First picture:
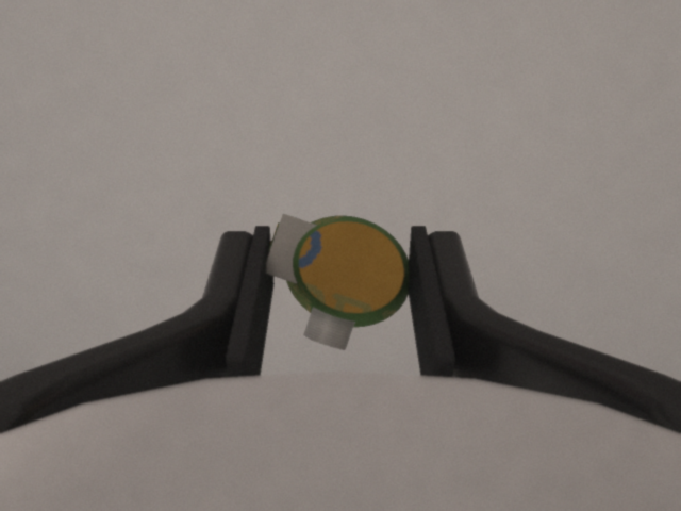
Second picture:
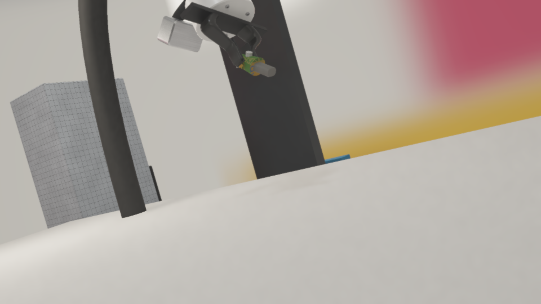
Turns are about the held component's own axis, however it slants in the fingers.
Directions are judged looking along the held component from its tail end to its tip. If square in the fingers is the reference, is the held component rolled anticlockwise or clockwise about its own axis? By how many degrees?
Clockwise, 19°

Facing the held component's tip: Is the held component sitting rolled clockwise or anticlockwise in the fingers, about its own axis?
Anticlockwise

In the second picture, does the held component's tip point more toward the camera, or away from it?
Toward

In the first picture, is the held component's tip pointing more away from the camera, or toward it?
Away

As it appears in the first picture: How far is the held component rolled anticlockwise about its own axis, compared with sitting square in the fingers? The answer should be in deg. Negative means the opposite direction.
-19
